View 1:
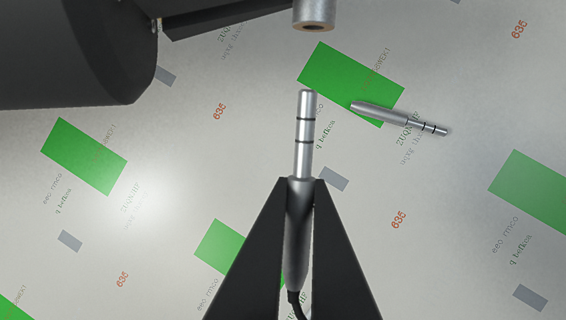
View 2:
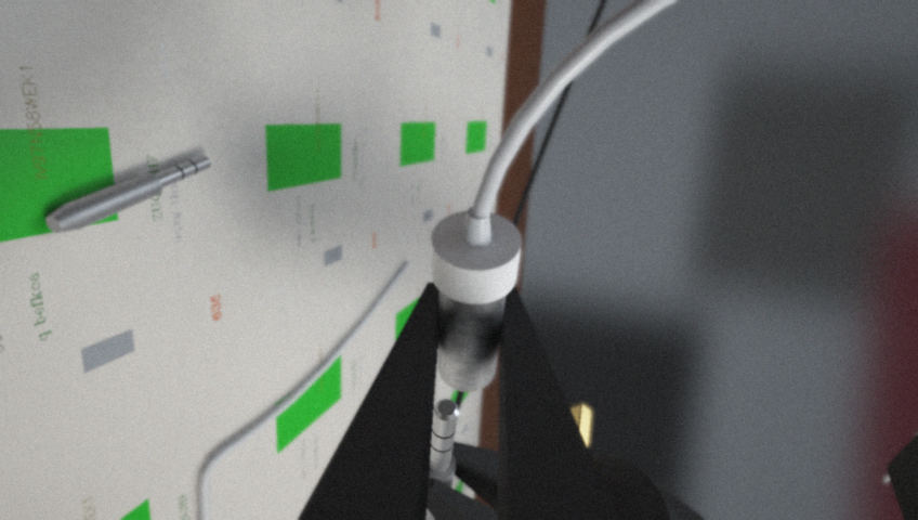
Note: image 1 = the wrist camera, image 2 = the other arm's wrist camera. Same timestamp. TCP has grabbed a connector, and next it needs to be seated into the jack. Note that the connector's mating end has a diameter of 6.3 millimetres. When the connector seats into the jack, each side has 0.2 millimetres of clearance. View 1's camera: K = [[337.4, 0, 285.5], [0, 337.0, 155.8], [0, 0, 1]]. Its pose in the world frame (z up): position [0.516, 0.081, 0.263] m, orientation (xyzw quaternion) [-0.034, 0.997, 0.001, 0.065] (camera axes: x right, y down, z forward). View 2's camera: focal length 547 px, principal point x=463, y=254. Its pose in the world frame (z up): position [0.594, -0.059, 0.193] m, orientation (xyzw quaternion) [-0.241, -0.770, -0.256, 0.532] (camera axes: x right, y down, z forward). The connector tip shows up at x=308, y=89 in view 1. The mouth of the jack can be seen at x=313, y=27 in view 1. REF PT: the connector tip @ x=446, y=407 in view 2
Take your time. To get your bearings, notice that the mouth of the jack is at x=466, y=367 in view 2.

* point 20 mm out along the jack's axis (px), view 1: x=309, y=94
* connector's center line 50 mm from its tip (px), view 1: x=297, y=232
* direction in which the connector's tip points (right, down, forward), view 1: [0.06, -0.98, -0.20]
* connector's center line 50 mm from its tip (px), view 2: x=435, y=492
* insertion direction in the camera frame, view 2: [0.04, -0.72, -0.69]
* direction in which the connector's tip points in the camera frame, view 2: [0.10, -0.72, -0.68]
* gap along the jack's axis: 1.83 cm
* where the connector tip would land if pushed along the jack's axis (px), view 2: x=448, y=365
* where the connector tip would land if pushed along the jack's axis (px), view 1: x=311, y=30

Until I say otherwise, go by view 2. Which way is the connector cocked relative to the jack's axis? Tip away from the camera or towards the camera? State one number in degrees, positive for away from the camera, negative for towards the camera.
0

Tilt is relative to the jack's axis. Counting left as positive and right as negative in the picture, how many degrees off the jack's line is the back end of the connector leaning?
3°

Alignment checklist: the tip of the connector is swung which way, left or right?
right
